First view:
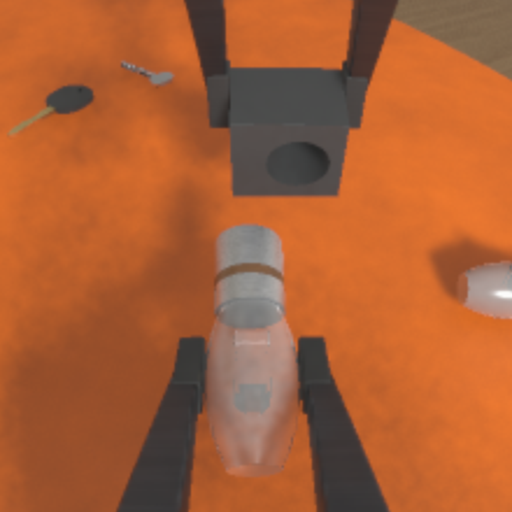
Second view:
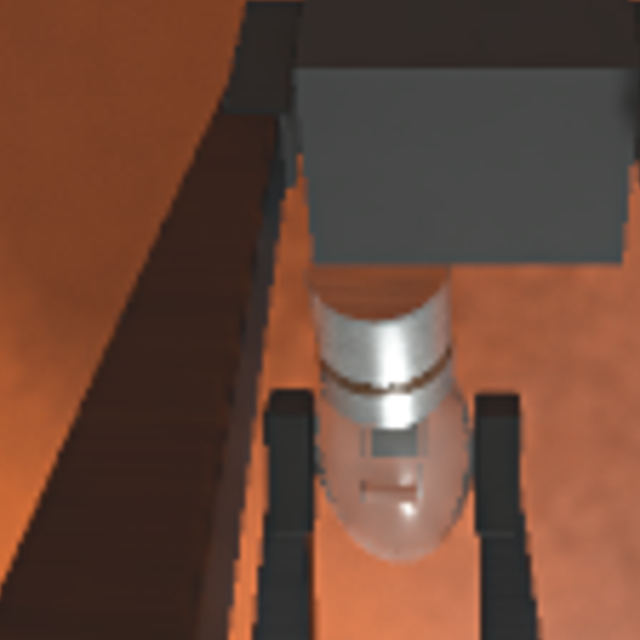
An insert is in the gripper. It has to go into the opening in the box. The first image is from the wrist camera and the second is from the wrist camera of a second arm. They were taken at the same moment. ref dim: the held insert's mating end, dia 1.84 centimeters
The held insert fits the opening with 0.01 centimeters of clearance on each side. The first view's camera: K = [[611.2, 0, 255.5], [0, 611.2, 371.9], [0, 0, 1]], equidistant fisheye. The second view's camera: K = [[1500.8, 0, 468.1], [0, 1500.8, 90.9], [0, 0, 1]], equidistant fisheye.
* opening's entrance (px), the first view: (297, 164)
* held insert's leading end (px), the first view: (248, 242)
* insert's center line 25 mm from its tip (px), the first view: (250, 323)
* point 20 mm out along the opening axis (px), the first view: (301, 217)
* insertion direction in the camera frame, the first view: [-0.01, -0.91, 0.42]
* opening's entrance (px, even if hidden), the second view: (494, 166)
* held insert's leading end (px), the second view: (377, 268)
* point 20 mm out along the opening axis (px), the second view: (492, 288)
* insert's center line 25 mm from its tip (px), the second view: (388, 386)
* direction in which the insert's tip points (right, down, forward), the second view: [-0.02, -0.74, -0.67]
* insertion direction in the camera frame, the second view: [0.00, -0.77, -0.63]
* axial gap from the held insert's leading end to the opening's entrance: 23.6 mm
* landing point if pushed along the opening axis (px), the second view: (369, 127)
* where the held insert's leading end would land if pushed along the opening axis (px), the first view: (247, 180)
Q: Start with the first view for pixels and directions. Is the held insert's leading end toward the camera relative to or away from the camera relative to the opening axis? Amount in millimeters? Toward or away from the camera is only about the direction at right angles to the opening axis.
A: 6.1 mm away
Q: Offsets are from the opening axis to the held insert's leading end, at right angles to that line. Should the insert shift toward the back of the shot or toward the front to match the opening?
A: Toward the front
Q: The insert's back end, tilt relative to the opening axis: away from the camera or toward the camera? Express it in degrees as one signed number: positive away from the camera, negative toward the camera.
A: 3
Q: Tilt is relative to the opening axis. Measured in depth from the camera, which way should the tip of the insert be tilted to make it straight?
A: Away from the camera
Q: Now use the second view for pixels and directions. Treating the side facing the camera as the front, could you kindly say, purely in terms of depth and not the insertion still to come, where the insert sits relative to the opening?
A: Behind it
